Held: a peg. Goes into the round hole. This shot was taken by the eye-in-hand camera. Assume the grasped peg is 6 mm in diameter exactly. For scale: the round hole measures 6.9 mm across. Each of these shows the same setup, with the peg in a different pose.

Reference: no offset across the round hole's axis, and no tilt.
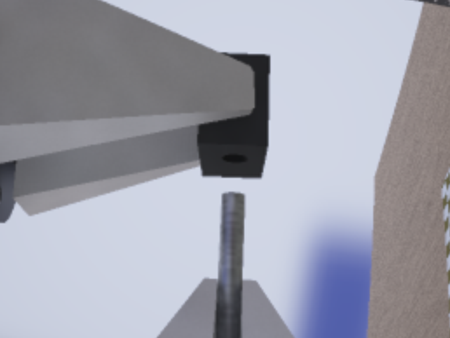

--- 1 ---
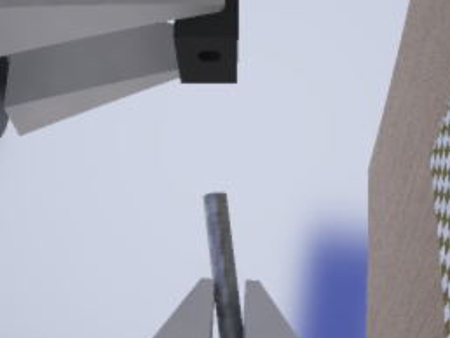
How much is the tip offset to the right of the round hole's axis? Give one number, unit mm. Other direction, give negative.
2.2

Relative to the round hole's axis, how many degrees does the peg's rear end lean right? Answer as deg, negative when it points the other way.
7

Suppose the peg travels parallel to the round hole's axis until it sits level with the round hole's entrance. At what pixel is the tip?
(217, 56)

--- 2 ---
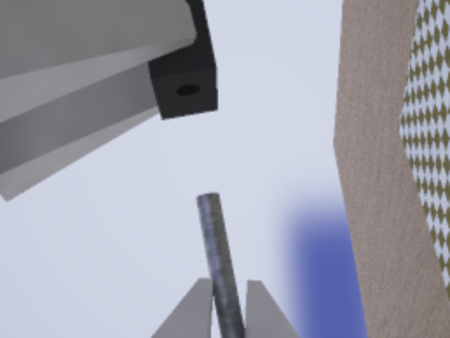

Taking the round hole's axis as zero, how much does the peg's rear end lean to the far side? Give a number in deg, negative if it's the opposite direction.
0

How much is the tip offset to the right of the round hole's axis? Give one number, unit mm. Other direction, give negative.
-0.2

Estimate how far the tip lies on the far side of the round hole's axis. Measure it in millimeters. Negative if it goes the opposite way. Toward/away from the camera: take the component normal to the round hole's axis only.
-0.2

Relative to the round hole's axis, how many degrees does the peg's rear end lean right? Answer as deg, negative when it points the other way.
-1

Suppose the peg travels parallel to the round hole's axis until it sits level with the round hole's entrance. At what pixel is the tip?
(187, 89)

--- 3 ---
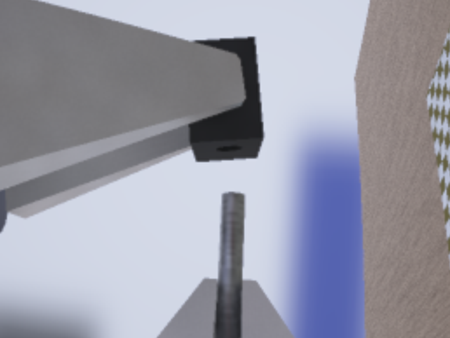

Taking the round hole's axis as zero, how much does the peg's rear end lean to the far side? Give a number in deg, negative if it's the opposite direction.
-9

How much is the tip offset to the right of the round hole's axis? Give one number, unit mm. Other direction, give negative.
0.0

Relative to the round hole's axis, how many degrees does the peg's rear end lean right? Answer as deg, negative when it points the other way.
-7

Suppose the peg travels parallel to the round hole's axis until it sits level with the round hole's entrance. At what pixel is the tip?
(230, 151)

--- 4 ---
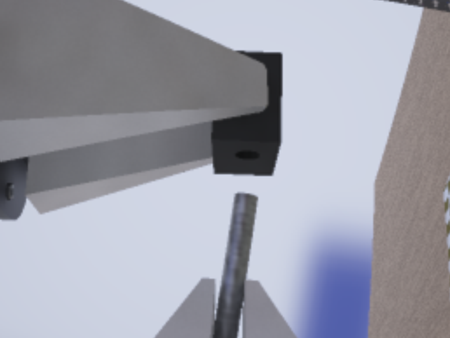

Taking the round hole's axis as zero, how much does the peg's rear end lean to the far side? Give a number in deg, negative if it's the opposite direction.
1

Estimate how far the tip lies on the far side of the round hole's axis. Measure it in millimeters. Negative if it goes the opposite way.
-1.3

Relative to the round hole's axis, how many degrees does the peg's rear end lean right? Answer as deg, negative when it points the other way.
-6

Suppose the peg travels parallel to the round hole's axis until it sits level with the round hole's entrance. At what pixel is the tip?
(247, 153)

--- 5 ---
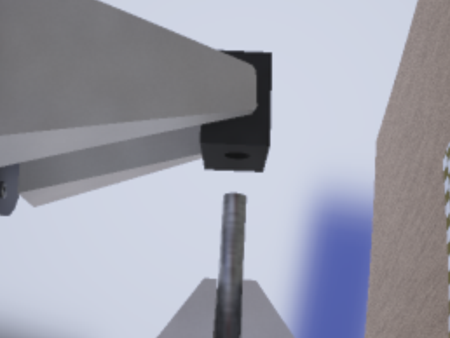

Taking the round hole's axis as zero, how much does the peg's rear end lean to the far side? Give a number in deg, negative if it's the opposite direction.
-8

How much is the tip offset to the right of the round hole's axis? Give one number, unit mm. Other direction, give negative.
-0.2

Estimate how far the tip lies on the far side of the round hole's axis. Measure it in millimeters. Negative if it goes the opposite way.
-0.2

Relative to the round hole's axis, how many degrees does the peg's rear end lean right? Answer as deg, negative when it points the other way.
-1

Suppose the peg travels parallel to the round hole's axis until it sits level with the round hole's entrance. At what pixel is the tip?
(236, 155)
